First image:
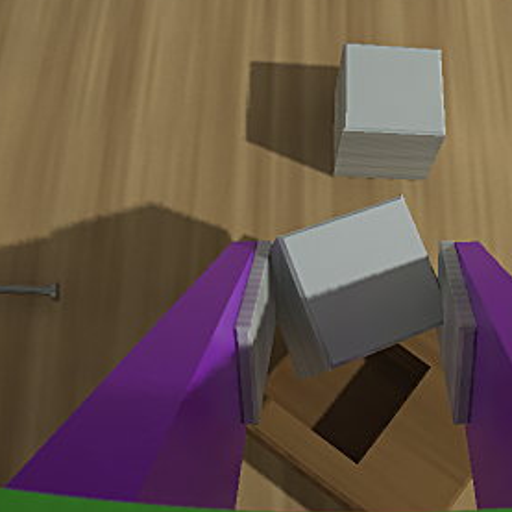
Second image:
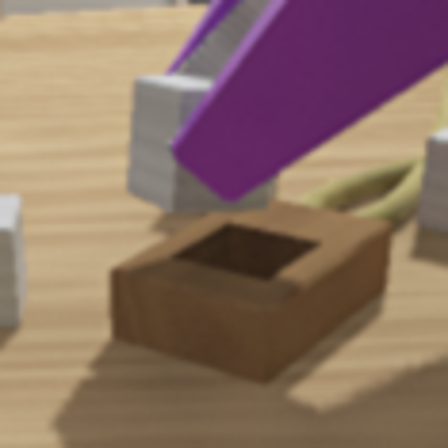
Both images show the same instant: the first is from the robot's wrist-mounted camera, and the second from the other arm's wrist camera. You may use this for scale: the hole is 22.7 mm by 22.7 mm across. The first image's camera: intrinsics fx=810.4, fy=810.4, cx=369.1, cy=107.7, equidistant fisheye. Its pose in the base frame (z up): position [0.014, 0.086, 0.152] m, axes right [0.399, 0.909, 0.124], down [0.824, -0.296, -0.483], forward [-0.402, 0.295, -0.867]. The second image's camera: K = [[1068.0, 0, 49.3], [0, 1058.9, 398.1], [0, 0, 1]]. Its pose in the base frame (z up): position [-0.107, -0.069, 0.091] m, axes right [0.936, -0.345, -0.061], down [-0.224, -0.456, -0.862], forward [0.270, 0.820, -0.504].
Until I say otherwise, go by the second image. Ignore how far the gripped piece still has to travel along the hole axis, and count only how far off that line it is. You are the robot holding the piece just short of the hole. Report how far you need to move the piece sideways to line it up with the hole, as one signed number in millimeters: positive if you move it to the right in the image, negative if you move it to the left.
+10.4 mm
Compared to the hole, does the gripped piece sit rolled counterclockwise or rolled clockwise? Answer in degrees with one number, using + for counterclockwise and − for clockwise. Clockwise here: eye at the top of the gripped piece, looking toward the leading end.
-29
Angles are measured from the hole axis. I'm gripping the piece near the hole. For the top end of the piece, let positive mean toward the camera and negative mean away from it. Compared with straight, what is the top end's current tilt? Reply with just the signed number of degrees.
-9
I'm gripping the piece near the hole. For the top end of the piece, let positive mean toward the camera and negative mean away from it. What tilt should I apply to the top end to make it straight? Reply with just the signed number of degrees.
9
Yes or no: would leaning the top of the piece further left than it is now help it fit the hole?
yes
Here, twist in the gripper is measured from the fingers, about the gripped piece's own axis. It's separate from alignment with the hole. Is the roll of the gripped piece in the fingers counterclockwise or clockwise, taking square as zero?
Counterclockwise
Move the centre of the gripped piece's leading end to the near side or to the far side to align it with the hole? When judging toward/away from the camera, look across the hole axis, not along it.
Far side
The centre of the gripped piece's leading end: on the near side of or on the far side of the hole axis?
Near side
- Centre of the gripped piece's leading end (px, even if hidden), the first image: (331, 304)
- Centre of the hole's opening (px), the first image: (344, 378)
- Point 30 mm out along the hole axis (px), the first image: (364, 342)
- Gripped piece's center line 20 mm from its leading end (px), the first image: (363, 282)
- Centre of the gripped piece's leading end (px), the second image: (194, 202)
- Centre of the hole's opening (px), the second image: (246, 249)
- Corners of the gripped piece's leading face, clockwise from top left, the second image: (129, 194), (214, 191), (263, 211), (172, 214)
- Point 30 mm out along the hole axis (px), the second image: (251, 102)
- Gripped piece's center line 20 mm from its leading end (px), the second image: (204, 97)
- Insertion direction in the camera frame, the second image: [0.06, 0.86, 0.50]
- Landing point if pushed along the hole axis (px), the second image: (194, 258)
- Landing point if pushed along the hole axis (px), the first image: (326, 320)
